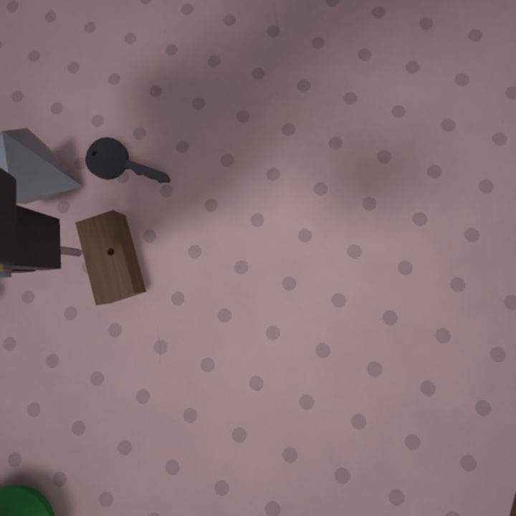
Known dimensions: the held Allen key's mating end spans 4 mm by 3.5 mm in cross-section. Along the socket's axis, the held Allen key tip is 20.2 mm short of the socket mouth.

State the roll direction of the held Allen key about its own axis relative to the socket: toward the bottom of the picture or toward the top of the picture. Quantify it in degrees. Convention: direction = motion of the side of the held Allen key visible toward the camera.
Hard to tell from this view: somewhere between 7° up and 29° down. A closer look or another angle would help.

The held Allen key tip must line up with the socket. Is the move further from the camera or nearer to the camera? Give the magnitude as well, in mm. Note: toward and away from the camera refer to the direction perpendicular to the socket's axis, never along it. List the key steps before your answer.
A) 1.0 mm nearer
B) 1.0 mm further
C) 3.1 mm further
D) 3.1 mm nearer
Tip at (79, 252), socket at (110, 251)
Gap along the axis ≈ 20.2 mm
Pushed straight in, it lands at (104, 256)
Its miss has a component of 5.0 px further from the camera
Scale that way ≈ 1.6 px/mm
Offset = 5.0 / 1.6 = 3.1 mm
So: D

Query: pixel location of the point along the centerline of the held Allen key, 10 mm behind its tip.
(63, 250)

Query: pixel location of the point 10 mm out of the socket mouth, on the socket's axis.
(99, 249)

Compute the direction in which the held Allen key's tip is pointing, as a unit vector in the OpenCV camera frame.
[0.06, 0.08, 0.99]

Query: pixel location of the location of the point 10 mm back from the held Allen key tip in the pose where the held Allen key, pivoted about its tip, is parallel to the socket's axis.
(63, 250)
